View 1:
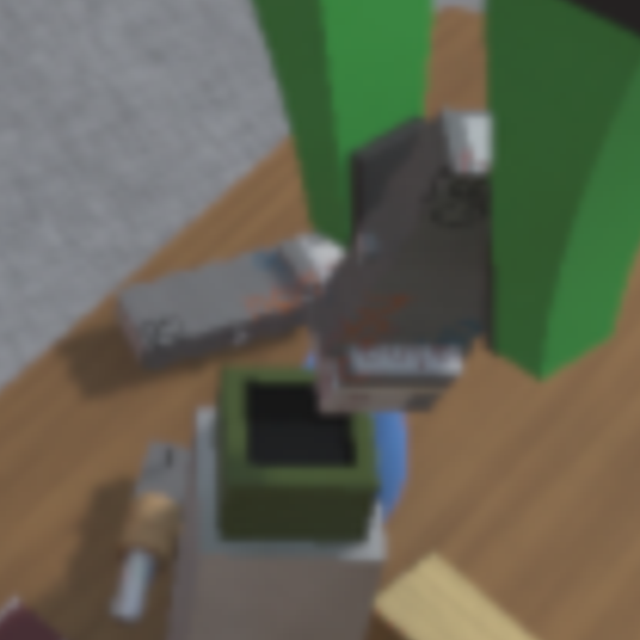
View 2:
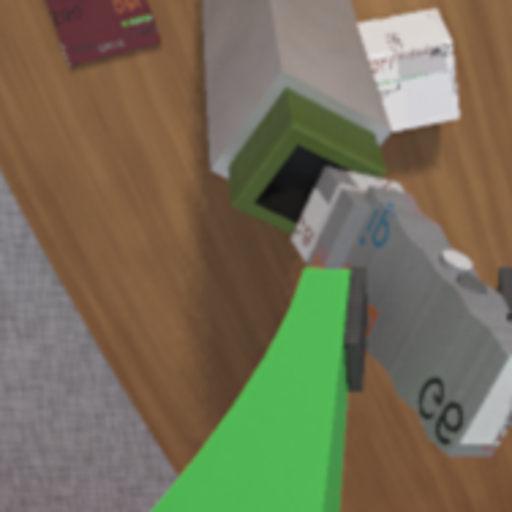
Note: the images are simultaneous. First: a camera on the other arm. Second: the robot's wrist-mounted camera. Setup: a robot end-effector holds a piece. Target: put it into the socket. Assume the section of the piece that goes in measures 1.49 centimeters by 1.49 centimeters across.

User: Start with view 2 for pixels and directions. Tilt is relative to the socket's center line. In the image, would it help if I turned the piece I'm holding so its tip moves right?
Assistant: Yes

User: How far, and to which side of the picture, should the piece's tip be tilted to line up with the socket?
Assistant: 15° to the right

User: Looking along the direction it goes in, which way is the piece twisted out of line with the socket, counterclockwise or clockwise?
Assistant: It's twisted 8° counterclockwise out of line.

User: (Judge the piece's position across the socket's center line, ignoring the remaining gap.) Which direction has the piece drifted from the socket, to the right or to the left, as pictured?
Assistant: It has drifted to the right.

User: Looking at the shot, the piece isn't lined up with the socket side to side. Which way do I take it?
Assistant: Left

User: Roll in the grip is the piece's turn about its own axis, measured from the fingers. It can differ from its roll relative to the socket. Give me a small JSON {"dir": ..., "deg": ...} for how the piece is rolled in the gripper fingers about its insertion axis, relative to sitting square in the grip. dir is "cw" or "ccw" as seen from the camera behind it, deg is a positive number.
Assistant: {"dir": "cw", "deg": 29}

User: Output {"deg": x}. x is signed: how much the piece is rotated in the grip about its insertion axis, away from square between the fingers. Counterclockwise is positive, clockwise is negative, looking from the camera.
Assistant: {"deg": -29}

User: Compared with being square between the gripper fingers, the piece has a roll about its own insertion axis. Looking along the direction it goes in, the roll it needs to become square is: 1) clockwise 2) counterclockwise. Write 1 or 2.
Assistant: 2

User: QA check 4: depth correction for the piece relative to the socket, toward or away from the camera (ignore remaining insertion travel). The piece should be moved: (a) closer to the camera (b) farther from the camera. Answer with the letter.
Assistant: b
